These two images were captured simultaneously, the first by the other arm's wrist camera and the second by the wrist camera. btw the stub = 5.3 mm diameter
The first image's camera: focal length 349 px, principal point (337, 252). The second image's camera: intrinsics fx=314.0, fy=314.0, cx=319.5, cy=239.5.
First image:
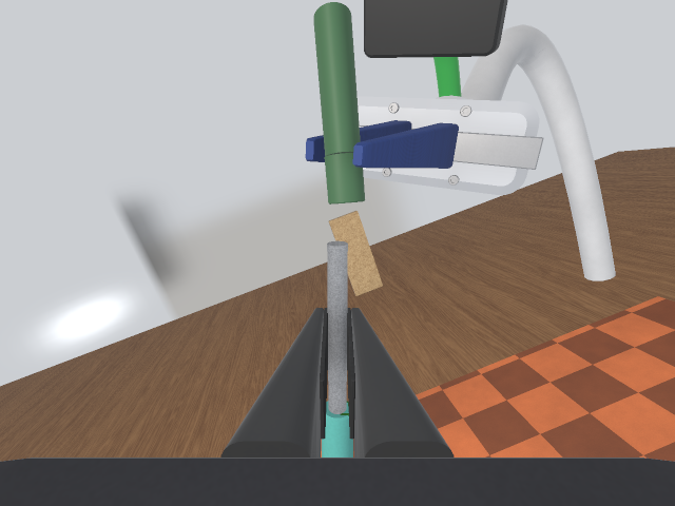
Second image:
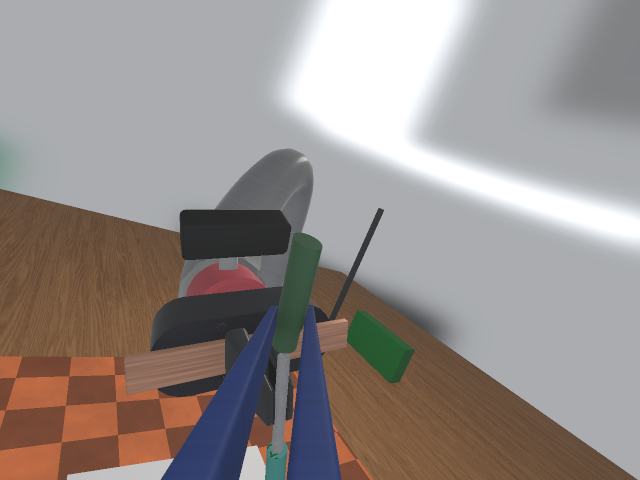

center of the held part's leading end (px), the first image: (346, 202)
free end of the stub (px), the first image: (337, 243)
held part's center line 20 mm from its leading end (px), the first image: (340, 124)
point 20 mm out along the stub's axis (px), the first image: (337, 162)
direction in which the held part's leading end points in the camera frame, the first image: [0.08, 0.99, 0.15]
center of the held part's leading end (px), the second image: (284, 345)
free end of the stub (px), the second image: (283, 356)
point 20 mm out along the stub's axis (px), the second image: (287, 313)
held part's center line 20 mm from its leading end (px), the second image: (293, 302)
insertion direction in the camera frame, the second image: [-0.09, 0.96, 0.28]
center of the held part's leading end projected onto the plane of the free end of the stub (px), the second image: (282, 366)
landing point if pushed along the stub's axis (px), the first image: (346, 238)
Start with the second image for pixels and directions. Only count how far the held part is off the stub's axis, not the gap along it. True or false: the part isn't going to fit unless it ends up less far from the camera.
False
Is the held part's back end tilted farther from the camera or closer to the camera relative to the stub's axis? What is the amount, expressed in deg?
4.5° closer
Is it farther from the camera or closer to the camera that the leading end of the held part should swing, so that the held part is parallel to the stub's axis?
closer
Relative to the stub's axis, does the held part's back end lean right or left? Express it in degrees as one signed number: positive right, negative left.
6.9
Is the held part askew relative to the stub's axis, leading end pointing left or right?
left
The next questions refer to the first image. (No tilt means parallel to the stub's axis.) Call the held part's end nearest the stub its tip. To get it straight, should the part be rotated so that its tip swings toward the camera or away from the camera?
Away from the camera
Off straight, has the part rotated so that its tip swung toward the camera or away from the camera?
Toward the camera
